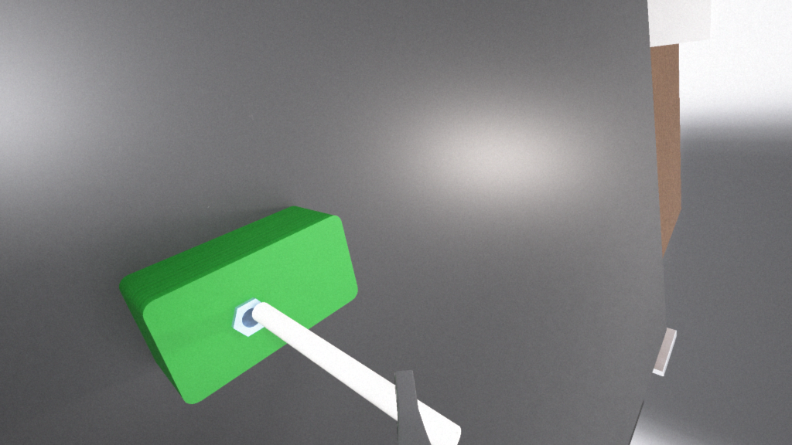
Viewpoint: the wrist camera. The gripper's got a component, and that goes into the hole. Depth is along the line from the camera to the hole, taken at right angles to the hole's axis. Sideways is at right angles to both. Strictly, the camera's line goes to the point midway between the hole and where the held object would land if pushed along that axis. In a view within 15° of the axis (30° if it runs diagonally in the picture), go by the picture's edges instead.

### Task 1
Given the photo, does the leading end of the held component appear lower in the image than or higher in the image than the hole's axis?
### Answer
Higher

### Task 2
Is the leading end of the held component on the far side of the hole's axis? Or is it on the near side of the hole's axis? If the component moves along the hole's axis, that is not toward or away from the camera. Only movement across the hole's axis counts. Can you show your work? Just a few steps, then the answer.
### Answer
Tip at (261,311), hole at (251,317)
Gap along the axis ≈ 0.9 mm
Pushed straight in, it lands at (260,311)
Its miss has a component of 2.6 px to the far side
Scale that way ≈ 1.76 px/mm
Offset = 2.6 / 1.76 = 1.5 mm
So: Far side

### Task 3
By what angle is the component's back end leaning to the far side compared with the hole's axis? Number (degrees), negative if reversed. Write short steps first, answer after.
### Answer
Tip at (261,311)
50 mm back along its center line: (328,357)
If it were straight, that would be at (320,350)
The difference has a component of 11.2 px to the far side
At about 1.8 px/mm, that's 11.2 / 1.8 = 6.2 mm
Its back end leans asin(6.2 / 50) = 7° that way, so its tip points to the near side
So: +7

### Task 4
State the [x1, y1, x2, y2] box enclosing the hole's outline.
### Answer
[241, 307, 261, 327]

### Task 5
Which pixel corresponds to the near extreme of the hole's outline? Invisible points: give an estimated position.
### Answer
(244,312)

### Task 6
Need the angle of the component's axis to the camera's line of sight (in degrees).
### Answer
41°

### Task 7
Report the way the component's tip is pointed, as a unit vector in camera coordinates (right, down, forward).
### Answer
[-0.76, -0.23, 0.60]

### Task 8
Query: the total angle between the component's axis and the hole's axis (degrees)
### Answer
7°
